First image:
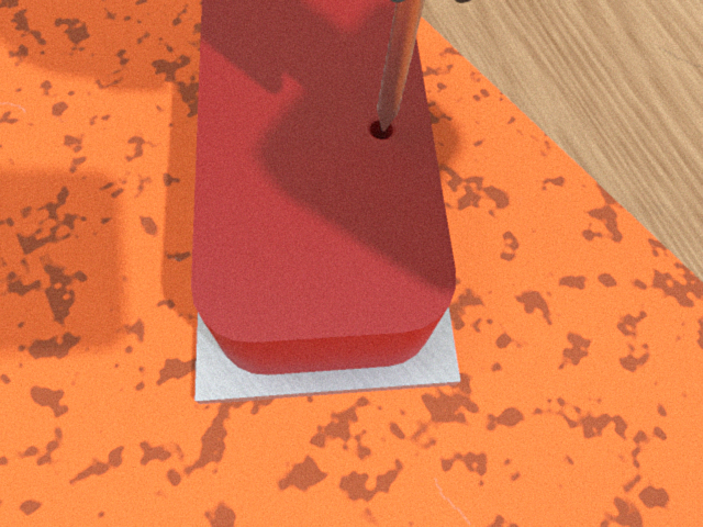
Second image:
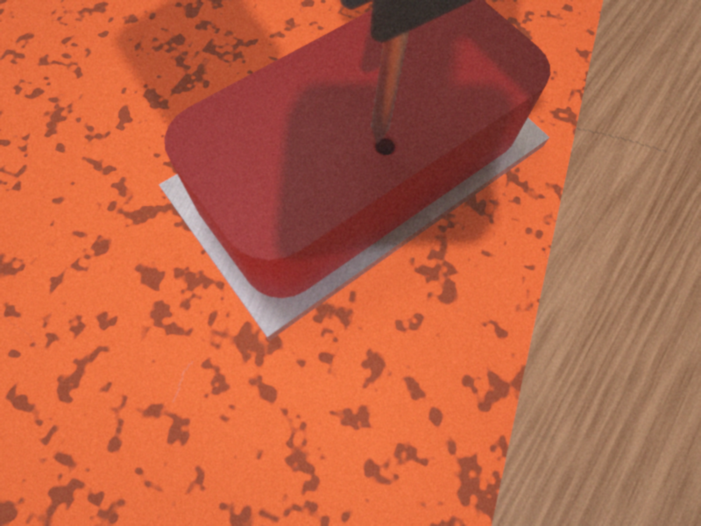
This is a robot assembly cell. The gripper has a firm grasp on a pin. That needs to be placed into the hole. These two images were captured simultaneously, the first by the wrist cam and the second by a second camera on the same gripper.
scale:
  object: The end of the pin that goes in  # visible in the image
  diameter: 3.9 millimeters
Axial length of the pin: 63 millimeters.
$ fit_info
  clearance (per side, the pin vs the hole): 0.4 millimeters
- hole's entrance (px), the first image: (381, 128)
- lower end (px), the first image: (383, 129)
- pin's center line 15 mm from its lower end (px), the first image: (395, 73)
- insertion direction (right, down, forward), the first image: [-0.05, 0.41, 0.91]
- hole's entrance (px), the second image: (385, 145)
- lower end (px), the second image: (377, 142)
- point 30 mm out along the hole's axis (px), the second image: (403, 37)
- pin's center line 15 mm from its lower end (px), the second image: (385, 96)
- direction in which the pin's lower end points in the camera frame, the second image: [-0.05, 0.36, 0.93]
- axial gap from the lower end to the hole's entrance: 3 mm
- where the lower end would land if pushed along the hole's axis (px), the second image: (376, 150)
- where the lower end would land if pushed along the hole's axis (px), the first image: (382, 138)
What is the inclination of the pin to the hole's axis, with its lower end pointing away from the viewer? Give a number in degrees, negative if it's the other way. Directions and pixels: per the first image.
-0.3
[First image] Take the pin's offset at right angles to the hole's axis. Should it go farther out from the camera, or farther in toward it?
Farther out from the camera, 2 mm.
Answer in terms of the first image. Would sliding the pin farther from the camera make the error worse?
No
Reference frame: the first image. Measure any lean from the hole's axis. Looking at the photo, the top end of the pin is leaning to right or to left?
right
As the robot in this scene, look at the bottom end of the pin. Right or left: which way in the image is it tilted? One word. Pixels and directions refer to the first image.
left
